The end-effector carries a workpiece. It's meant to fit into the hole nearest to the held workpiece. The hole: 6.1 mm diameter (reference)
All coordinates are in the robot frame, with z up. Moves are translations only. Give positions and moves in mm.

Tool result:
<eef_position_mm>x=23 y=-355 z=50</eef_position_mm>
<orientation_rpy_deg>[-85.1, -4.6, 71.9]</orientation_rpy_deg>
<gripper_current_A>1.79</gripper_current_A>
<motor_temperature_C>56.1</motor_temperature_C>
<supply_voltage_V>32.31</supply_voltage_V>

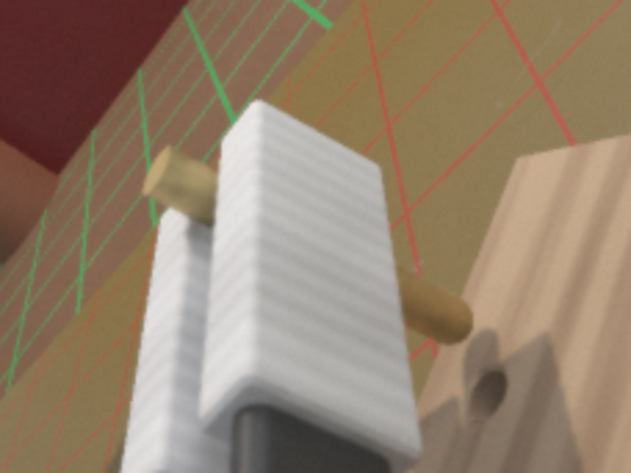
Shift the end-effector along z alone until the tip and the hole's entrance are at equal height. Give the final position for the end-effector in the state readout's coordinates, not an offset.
x=23 y=-355 z=48

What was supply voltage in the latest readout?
32.31 V

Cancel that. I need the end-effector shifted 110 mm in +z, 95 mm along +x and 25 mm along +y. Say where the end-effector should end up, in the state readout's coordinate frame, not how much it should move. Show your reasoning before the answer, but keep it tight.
Now at x=23 y=-355 z=50
Move by x=95 y=25 z=110
x: 23 + 95 = 118
y: -355 + 25 = -330
z: 50 + 110 = 160
Answer: x=118 y=-330 z=160
